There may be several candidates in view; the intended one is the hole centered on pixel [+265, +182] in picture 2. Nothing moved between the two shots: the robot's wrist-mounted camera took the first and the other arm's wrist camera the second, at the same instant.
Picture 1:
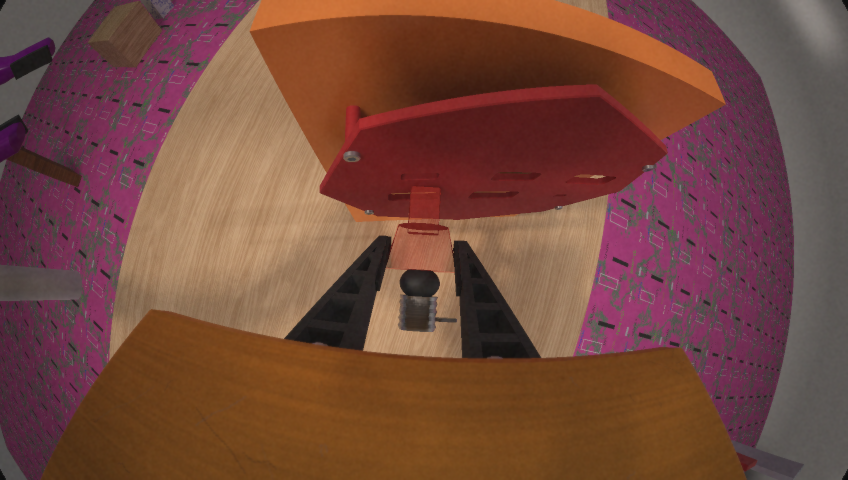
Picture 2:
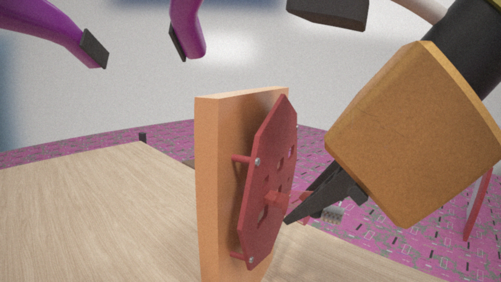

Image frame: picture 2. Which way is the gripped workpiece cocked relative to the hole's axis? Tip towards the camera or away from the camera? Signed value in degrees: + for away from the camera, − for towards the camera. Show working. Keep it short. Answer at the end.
If it were straight, the gripped workpiece would be seen about 75° from end-on
It's seen about 69° from end-on
Its back end leans 75 - 69 = 6° towards the camera, so its tip points away from the camera
Final answer: 6
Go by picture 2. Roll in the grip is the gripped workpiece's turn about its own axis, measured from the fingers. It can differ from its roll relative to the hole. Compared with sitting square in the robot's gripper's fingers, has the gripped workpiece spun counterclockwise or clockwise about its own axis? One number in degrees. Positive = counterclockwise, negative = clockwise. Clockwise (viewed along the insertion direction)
0
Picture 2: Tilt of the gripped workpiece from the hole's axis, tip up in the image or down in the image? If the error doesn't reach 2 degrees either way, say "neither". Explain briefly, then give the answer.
Tip at [267, 196]
50 mm back along its center line: [326, 212]
If it were straight, that would be at [328, 209]
The difference has a component of 3.7 px down in the image
At about 1.31 px/mm, that's 3.7 / 1.31 = 2.8 mm
Its back end leans asin(2.8 / 50) = 3° that way, so its tip points up in the image
Final answer: Up
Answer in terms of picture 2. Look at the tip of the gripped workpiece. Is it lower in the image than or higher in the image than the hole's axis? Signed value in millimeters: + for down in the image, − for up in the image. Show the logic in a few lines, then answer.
Tip at [267, 196], hole at [265, 182]
Gap along the axis ≈ 1.0 mm
Pushed straight in, it lands at [266, 196]
Its miss has a component of 13.9 px down in the image
Scale that way ≈ 1.26 px/mm
Offset = 13.9 / 1.26 = 11.0 mm
Final answer: 11.0
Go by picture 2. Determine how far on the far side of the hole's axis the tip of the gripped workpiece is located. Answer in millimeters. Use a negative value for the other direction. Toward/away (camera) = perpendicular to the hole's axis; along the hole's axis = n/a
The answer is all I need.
10.2
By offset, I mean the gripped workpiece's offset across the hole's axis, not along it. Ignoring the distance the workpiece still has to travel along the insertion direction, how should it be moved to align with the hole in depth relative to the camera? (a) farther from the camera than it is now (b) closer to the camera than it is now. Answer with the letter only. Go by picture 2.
b
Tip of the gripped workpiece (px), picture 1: [425, 188]
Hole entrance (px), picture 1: [419, 176]
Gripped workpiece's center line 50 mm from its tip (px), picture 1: [418, 301]
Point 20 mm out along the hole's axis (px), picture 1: [422, 225]
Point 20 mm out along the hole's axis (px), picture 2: [290, 187]
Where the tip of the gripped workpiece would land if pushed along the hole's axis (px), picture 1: [425, 186]
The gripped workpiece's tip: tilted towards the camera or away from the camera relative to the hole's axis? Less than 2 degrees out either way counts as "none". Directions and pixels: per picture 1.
none
